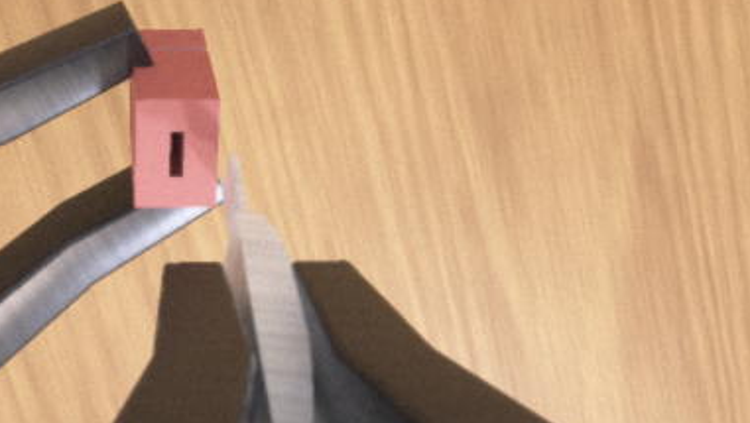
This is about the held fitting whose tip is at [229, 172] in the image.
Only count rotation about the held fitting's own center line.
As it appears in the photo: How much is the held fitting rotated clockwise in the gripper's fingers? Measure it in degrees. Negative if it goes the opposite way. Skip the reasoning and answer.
8.4
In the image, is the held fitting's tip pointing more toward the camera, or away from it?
away
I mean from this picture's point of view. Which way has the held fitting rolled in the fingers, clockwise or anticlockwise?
clockwise
